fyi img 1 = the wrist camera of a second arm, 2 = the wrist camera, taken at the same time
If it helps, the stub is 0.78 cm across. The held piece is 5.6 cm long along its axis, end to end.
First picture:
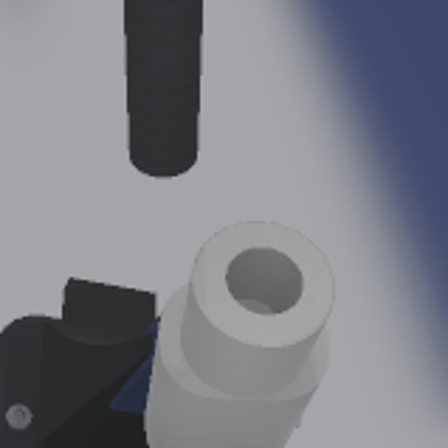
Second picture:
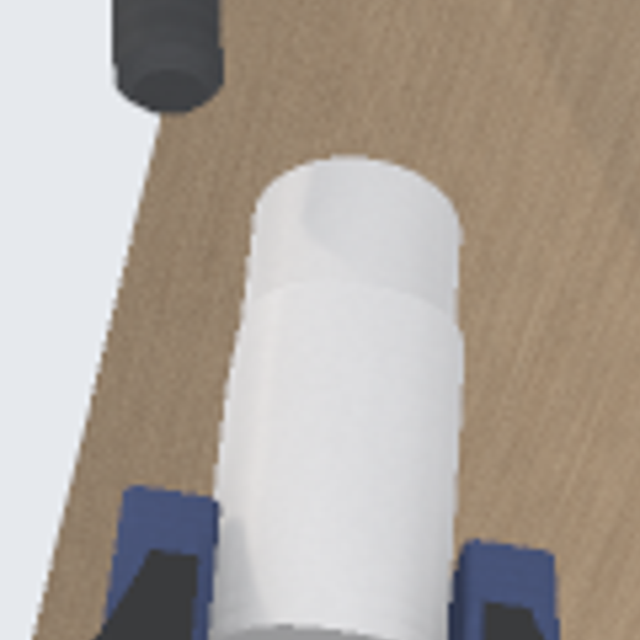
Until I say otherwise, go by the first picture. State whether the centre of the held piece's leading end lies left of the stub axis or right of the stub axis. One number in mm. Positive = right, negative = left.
12.0
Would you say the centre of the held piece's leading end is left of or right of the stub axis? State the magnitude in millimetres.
right, 12.0 mm
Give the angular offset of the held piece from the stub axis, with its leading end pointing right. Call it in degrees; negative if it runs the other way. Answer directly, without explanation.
5
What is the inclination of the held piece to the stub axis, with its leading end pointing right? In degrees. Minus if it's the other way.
5
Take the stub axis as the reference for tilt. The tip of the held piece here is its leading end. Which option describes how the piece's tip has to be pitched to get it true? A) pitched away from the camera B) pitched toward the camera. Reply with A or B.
A
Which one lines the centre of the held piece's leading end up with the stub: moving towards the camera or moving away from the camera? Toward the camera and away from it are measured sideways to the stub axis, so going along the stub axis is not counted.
away
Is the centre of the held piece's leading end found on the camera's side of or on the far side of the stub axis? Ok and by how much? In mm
camera's side, 14.5 mm
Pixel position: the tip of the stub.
(163, 162)
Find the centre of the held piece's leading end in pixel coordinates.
(264, 280)
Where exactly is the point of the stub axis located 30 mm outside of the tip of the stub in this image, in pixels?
(163, 316)
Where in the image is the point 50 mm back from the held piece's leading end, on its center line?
(209, 441)
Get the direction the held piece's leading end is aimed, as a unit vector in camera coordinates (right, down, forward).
[0.08, -0.43, -0.90]
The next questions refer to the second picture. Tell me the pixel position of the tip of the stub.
(169, 93)
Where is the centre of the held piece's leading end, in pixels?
(357, 225)
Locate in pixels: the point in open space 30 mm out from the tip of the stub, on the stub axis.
(183, 462)
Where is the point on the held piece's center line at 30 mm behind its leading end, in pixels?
(327, 557)
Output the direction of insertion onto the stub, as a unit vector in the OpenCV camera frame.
[-0.07, -0.92, 0.40]
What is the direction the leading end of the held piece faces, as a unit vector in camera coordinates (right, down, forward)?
[0.06, -0.87, 0.49]
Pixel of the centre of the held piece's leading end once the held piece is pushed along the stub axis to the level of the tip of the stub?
(355, 196)
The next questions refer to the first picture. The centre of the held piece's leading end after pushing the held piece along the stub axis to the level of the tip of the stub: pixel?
(267, 264)
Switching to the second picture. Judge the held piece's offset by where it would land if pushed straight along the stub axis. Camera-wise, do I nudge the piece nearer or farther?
nearer
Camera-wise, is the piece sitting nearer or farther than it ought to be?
farther
